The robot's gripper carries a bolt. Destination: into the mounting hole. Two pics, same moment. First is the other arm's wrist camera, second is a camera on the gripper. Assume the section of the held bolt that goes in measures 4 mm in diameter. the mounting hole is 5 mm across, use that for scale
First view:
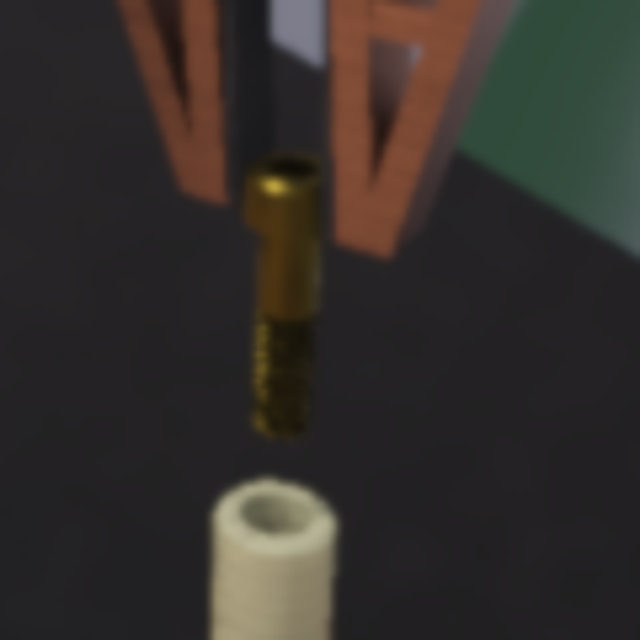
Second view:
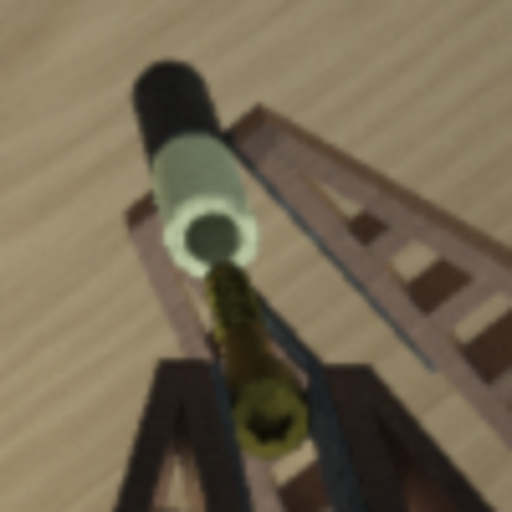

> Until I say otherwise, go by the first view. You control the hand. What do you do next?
It's lined up and straight, so guide it straight in.
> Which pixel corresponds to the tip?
[280, 424]
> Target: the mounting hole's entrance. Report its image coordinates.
[276, 513]
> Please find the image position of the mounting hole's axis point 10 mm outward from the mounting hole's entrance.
[283, 384]
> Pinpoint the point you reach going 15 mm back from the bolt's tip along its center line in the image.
[291, 220]
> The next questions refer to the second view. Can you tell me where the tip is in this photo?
[226, 282]
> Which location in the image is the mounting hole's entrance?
[213, 238]
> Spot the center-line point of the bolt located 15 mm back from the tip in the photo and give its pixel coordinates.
[260, 392]
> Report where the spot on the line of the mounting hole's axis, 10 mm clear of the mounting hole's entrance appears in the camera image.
[232, 302]
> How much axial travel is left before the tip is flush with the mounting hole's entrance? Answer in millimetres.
7 mm
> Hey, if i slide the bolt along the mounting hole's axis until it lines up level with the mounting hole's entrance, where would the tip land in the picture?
[213, 238]
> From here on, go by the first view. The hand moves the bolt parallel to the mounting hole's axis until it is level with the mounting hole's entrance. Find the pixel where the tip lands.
[276, 513]
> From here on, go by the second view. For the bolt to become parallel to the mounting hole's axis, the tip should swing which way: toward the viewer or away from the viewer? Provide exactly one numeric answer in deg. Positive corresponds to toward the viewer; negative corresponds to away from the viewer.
0.0
